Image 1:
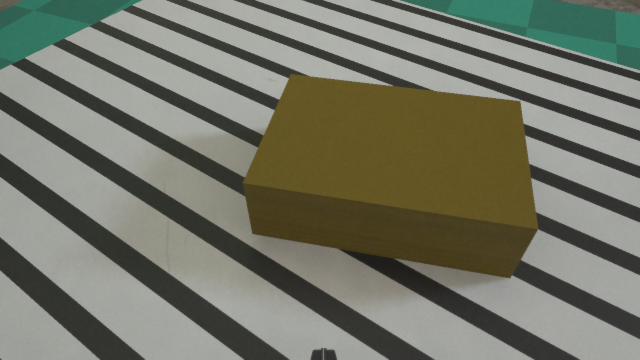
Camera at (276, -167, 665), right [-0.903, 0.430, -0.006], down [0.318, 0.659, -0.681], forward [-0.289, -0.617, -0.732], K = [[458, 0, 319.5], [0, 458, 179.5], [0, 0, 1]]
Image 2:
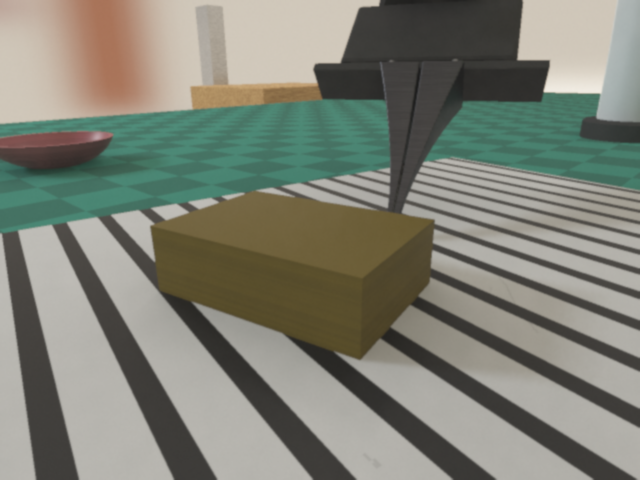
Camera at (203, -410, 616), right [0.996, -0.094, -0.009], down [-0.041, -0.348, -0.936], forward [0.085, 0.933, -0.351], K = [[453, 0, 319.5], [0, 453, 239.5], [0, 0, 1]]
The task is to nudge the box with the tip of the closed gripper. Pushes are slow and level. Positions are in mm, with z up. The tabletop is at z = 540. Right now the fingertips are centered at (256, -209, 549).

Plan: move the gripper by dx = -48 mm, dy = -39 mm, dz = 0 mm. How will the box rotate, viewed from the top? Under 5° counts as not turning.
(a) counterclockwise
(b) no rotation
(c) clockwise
a

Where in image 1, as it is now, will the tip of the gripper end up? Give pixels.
(402, 192)

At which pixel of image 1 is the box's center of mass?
(389, 166)

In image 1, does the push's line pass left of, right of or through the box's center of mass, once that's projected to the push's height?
Right of it
